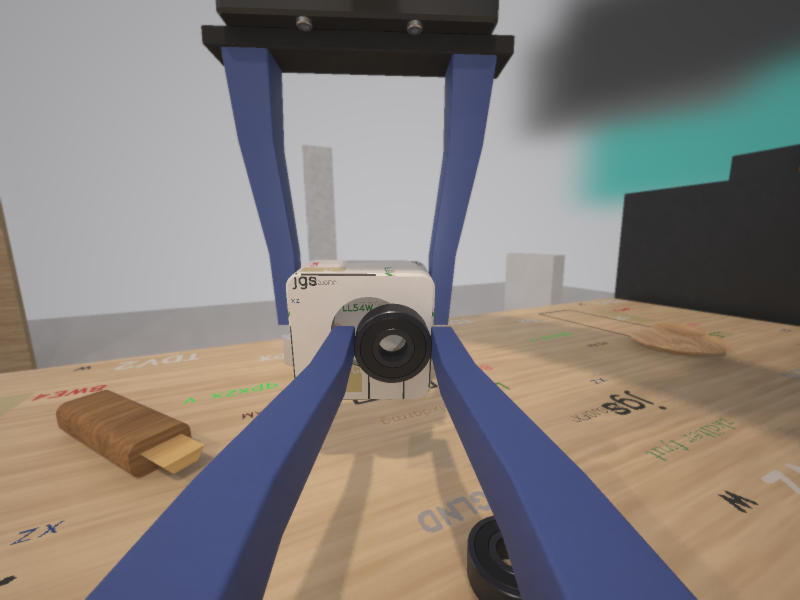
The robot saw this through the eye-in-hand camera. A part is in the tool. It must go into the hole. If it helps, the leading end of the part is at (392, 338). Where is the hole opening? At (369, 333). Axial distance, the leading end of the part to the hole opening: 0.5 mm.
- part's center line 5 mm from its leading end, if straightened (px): (392, 344)
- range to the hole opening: 11.7 cm
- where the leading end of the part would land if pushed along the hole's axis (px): (392, 338)
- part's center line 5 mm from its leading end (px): (392, 344)
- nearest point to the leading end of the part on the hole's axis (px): (368, 334)
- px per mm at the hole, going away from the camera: 2.7
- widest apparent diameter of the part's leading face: 73 px
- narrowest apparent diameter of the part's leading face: 67 px
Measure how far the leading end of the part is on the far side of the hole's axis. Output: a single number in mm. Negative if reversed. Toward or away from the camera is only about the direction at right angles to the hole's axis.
1
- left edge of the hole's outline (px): (330, 331)
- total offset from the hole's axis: 8 mm
